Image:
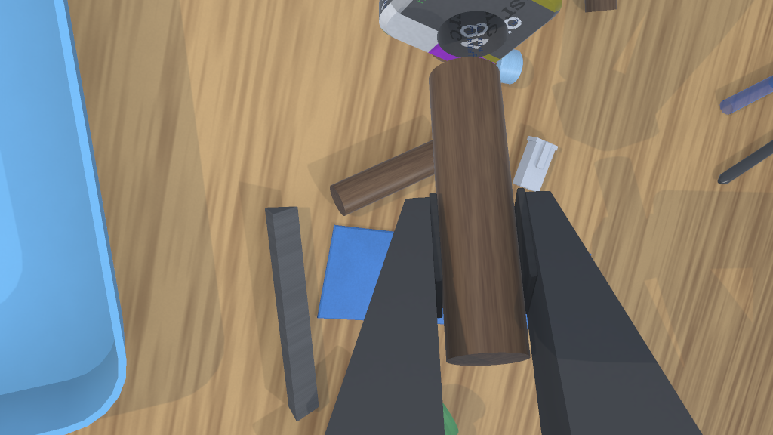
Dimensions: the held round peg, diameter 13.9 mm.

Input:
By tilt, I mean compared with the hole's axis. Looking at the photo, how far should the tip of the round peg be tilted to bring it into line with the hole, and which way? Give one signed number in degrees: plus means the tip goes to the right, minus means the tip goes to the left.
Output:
1.7°
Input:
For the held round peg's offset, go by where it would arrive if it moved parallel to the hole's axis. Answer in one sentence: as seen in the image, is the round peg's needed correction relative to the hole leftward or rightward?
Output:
Its needed correction is rightward.
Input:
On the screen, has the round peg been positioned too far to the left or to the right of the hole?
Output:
It has been positioned too far to the left.
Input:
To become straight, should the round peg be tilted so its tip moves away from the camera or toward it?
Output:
It should be tilted so its tip moves away from the camera.
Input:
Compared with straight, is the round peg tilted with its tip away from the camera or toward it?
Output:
It's tilted with its tip toward the camera.
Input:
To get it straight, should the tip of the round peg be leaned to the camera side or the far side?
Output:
Lean it 3.8° to the far side.
